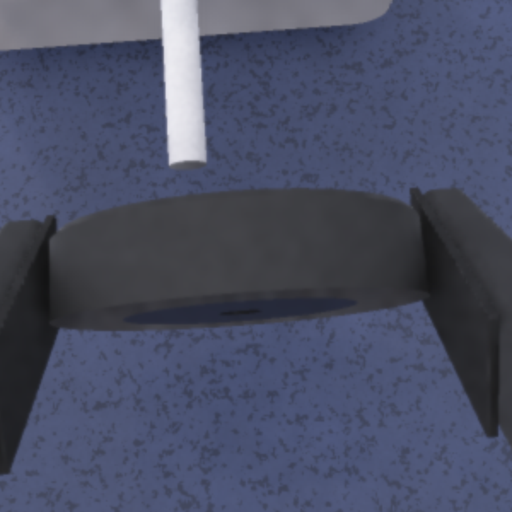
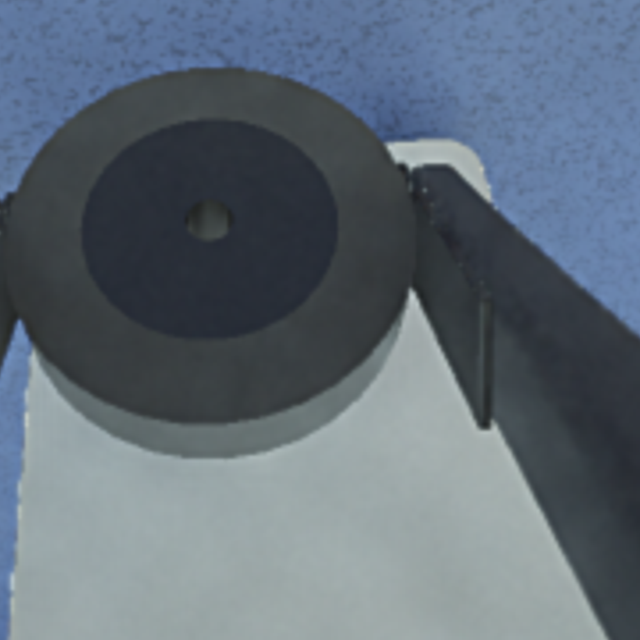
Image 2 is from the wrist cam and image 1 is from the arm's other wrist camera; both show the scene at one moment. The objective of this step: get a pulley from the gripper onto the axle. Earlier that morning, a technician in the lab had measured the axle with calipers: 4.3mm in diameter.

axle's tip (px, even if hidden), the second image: (259, 314)
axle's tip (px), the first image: (188, 165)
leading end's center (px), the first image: (234, 228)
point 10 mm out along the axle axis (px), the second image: (259, 269)
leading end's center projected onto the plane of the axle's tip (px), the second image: (216, 298)
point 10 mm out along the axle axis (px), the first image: (192, 254)
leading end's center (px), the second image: (213, 266)
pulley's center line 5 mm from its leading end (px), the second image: (211, 241)
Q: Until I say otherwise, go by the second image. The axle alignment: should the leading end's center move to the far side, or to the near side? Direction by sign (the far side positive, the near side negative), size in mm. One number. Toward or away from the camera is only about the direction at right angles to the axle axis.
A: -2.3
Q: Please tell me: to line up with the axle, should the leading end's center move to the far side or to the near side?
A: near side
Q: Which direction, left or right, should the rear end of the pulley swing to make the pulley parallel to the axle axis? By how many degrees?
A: 0°
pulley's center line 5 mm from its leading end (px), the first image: (237, 273)
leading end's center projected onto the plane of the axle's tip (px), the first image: (230, 167)
